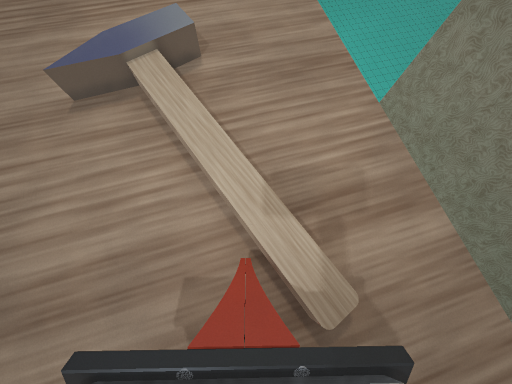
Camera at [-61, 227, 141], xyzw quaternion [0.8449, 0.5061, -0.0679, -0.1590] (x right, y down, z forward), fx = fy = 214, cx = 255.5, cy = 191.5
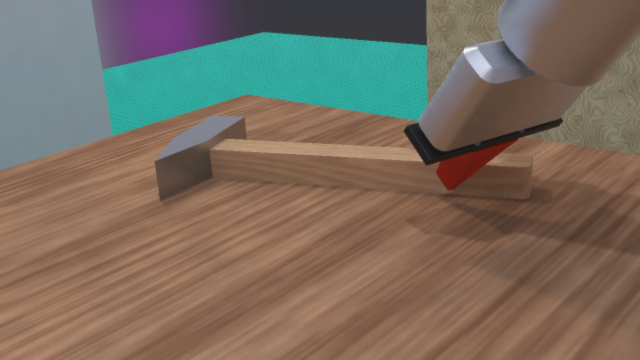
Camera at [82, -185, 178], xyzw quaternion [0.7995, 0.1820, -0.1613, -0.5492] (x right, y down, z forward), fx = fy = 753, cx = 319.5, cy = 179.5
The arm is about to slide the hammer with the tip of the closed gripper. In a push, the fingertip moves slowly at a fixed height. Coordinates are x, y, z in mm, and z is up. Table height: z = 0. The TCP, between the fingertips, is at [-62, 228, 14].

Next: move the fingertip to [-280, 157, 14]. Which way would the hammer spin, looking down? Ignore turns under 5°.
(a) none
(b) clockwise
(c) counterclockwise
b
